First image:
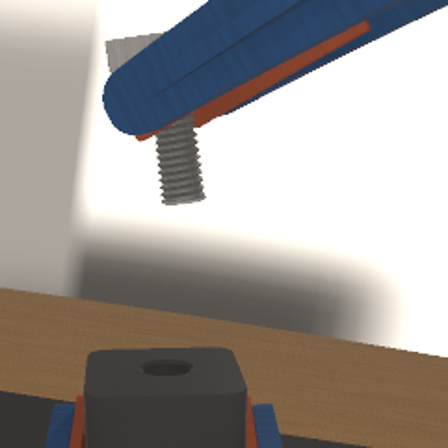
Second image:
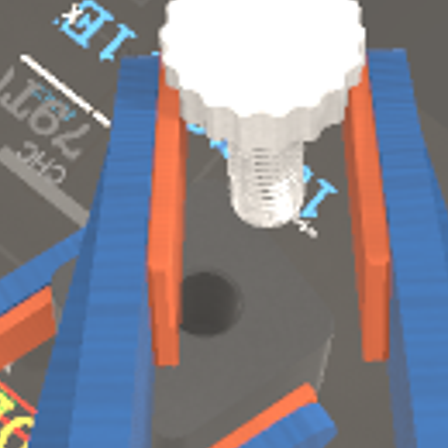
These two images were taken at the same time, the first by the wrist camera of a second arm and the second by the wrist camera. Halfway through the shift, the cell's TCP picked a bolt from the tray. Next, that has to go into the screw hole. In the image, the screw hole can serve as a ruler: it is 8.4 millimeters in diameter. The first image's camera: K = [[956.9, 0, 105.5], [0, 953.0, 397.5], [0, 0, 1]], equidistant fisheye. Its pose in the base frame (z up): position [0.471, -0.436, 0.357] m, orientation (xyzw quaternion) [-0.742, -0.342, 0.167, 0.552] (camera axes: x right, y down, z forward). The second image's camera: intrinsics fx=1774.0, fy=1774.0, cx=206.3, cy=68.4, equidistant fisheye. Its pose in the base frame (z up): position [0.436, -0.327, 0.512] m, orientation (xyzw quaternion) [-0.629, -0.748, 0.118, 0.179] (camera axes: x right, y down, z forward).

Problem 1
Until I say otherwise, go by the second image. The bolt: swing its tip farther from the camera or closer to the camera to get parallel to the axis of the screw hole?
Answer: farther
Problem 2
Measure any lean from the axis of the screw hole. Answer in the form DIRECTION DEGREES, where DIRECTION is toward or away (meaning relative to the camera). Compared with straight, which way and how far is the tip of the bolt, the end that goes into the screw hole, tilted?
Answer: toward 5
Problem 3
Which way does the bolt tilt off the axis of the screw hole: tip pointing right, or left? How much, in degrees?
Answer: 4° right
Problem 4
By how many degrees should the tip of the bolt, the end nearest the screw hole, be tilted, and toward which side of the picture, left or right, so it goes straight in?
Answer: 4° to the left
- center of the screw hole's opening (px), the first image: (166, 367)
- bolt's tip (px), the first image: (183, 201)
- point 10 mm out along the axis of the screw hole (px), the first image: (165, 311)
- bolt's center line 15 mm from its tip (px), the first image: (172, 114)
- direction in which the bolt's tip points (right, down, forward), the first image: [0.14, 0.93, 0.34]
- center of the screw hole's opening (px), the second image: (204, 302)
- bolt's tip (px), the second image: (267, 197)
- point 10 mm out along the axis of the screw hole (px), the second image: (206, 267)
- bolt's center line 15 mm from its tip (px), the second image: (265, 117)
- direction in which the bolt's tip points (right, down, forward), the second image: [0.04, 0.59, 0.81]
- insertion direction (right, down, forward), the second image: [-0.03, 0.52, 0.85]
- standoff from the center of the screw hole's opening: 28.3 mm
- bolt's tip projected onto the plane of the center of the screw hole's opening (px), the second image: (253, 303)
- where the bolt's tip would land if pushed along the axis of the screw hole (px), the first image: (185, 358)
